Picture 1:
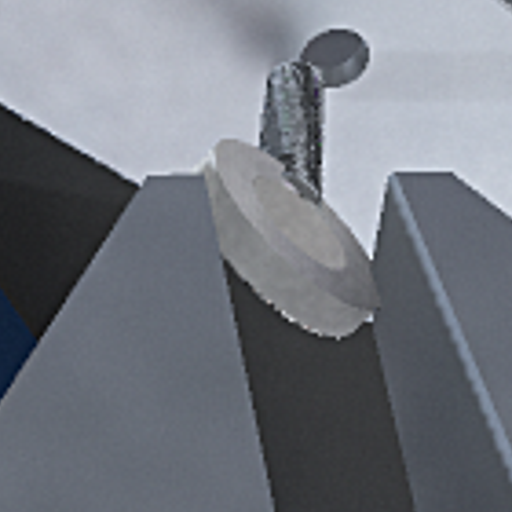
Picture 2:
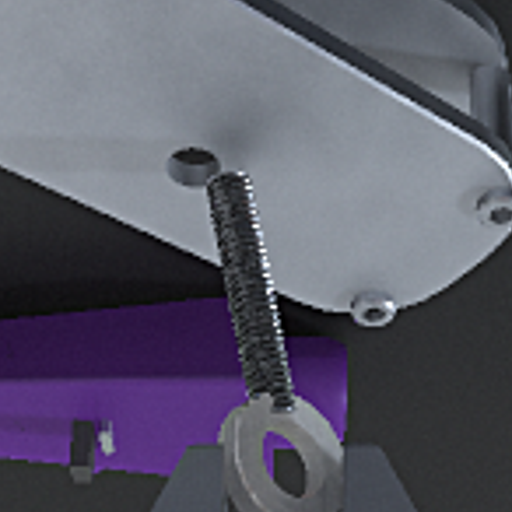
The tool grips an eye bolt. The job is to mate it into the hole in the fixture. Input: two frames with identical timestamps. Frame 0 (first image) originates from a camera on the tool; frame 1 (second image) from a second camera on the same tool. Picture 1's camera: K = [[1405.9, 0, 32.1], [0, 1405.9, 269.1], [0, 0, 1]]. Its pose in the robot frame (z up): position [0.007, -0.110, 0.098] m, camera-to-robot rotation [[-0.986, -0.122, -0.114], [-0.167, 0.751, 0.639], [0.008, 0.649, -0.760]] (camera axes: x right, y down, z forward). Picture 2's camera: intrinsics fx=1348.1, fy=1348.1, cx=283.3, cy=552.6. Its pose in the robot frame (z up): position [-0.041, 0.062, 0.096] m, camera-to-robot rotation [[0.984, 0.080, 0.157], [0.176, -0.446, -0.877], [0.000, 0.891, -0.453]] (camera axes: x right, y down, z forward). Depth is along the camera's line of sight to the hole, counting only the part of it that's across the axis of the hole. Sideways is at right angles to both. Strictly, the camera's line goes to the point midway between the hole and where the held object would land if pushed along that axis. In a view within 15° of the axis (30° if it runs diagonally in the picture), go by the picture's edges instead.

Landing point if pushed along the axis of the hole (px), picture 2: [227, 161]
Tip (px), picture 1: [295, 86]
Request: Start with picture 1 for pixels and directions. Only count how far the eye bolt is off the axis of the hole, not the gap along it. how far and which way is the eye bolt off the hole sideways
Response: 3.9 mm left
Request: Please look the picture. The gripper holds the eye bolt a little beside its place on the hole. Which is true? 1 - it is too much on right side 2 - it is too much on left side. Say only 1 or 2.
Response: 2
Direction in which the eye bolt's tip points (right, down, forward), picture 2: [-0.19, -0.96, 0.21]
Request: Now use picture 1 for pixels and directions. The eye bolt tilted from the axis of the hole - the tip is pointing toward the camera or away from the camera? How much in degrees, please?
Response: 18 deg away
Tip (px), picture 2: [227, 180]
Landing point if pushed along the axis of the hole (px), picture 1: [290, 69]
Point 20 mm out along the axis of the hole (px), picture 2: [187, 317]
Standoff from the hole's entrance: 2.7 mm
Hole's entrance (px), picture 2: [193, 168]
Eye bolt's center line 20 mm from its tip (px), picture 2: [262, 353]
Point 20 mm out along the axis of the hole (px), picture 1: [379, 198]
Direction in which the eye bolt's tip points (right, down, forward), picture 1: [0.19, -0.43, 0.88]
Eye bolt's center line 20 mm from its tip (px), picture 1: [289, 170]
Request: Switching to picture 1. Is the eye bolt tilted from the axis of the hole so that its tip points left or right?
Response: Right
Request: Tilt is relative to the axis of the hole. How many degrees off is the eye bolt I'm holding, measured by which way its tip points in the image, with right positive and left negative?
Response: 5°
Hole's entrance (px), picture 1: [334, 59]
